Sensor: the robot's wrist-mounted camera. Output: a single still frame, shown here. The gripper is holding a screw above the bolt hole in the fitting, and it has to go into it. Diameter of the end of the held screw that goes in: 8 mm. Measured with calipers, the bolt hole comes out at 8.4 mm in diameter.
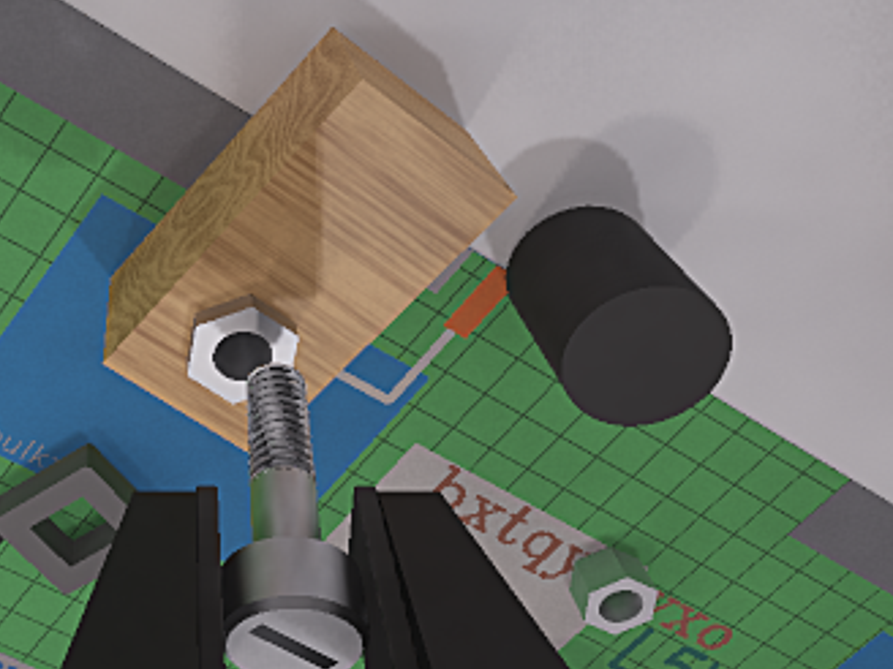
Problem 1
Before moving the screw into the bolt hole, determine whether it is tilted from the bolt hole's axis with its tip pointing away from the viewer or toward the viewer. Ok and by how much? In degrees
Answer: 8 degrees toward
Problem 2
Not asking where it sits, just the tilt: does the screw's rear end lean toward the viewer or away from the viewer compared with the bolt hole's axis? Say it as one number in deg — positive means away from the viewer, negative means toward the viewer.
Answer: 8
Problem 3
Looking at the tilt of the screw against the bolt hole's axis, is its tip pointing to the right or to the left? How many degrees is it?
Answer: 5 degrees right
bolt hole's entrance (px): (242, 356)
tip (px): (275, 382)
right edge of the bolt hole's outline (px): (272, 352)
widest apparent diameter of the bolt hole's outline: 60 px
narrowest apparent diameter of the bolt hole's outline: 49 px
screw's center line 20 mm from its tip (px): (285, 528)
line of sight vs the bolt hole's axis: 40 degrees
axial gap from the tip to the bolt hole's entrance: 6.8 mm
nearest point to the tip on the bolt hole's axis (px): (247, 391)
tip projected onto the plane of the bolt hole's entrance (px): (269, 348)
